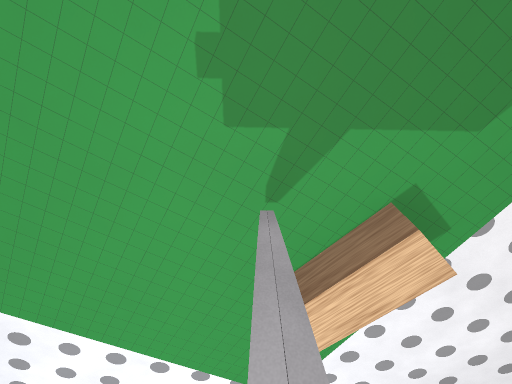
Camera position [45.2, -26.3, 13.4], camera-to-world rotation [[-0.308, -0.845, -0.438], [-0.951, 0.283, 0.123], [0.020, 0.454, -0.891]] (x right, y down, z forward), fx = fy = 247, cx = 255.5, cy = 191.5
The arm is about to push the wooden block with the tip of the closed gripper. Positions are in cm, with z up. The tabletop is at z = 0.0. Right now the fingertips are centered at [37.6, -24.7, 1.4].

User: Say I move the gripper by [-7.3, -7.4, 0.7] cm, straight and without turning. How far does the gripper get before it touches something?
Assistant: About 5.2 cm

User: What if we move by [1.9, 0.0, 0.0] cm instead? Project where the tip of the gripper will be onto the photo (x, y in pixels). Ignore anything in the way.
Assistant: [256, 188]

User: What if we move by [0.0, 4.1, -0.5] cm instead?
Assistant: [202, 230]

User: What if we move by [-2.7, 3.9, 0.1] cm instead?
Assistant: [220, 268]
